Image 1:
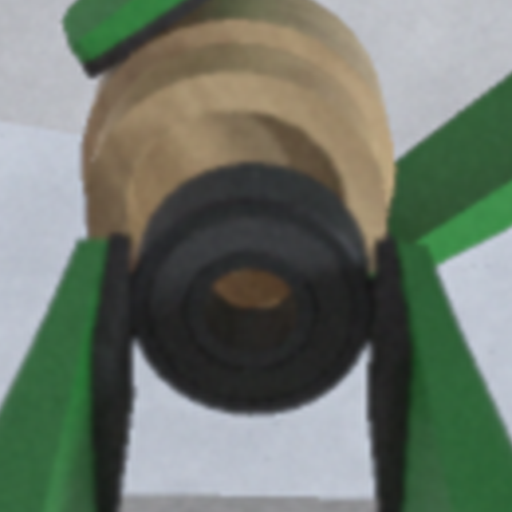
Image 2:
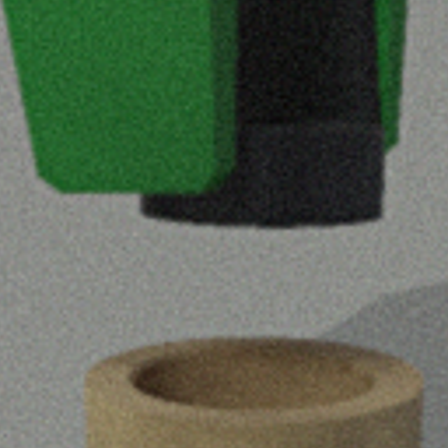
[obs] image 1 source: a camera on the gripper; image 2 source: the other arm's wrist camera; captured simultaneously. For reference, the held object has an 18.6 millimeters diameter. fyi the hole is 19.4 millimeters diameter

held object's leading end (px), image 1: (253,268)
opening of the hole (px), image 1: (235,214)
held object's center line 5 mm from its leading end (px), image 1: (251,300)
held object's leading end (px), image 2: (261,212)
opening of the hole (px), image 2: (253,374)
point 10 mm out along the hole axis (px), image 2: (253,250)
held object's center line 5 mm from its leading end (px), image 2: (262,147)
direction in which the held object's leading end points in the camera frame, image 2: [-0.01, 0.99, 0.13]
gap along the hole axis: 0.0133 m
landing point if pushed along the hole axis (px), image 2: (261,382)
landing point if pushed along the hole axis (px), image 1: (254,196)
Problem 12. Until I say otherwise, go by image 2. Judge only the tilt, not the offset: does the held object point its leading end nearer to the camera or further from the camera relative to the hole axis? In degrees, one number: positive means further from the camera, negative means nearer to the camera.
-1.1
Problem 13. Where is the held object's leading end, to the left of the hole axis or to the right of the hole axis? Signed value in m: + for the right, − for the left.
0.0006
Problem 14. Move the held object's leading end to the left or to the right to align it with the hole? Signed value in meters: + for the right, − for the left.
-0.0006
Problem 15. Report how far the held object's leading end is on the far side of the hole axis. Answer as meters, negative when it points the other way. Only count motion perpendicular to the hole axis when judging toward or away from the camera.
-0.0024
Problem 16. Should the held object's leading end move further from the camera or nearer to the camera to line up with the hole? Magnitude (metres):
0.0024 m further
